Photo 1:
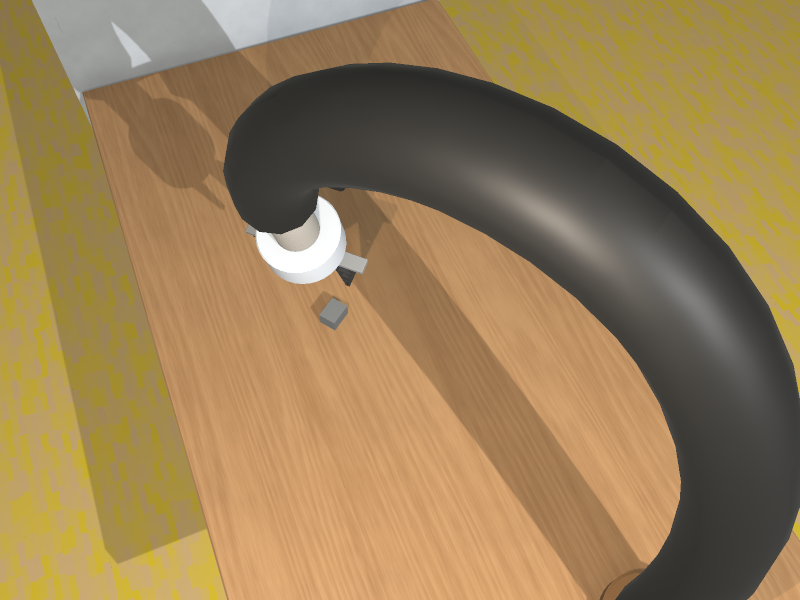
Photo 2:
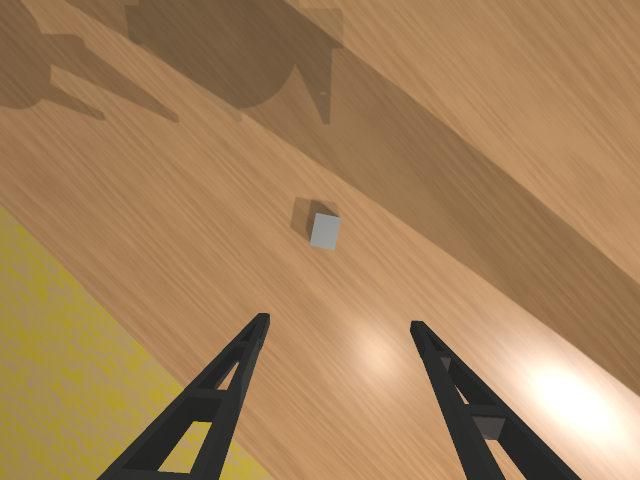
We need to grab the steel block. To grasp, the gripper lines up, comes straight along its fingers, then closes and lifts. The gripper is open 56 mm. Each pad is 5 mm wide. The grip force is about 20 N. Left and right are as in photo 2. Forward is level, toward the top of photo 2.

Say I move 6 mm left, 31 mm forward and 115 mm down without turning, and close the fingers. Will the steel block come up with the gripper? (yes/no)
no
